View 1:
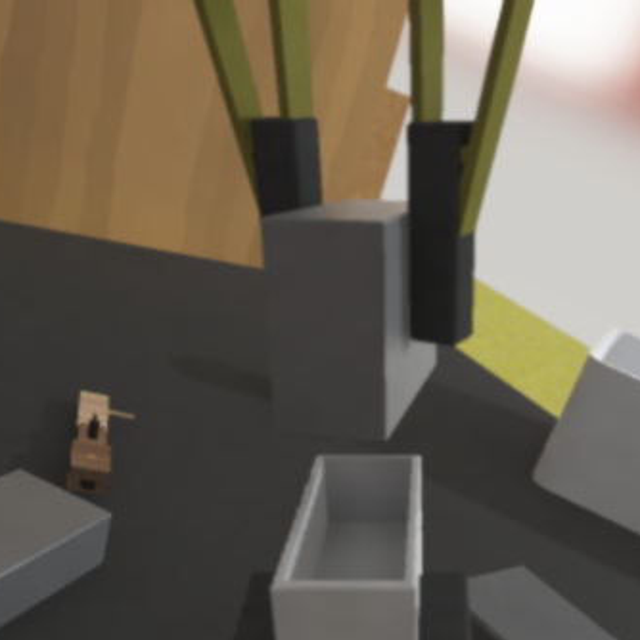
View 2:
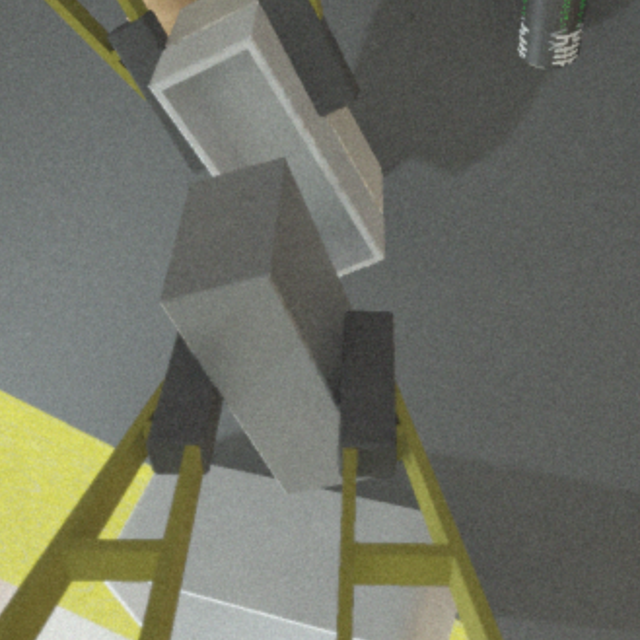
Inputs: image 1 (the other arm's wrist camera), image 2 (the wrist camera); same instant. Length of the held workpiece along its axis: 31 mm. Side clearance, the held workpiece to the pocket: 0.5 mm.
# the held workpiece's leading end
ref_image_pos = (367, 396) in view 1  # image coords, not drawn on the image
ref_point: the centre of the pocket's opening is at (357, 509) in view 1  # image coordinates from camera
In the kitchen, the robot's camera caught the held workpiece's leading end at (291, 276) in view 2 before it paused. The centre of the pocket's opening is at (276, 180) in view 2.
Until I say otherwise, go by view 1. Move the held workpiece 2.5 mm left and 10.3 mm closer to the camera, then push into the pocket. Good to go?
No. Roll the held workpiece 9° counterclockwise, as seen from its tail end. Then make that move, and slide it straight in.
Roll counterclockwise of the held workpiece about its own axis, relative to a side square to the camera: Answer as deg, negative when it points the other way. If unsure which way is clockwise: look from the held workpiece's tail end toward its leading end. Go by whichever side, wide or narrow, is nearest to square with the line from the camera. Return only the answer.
-13
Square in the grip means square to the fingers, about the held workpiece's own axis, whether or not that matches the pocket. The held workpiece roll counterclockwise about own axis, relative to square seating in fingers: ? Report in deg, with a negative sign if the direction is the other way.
18
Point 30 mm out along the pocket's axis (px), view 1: (349, 338)
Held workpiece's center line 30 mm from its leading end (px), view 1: (363, 213)
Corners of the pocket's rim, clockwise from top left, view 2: (161, 91), (247, 48), (375, 257), (300, 286)
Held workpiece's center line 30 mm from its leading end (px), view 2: (279, 397)
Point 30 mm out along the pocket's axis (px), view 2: (263, 276)
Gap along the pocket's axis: 17.4 mm
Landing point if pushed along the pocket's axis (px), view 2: (296, 222)
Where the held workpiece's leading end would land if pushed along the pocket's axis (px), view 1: (370, 486)
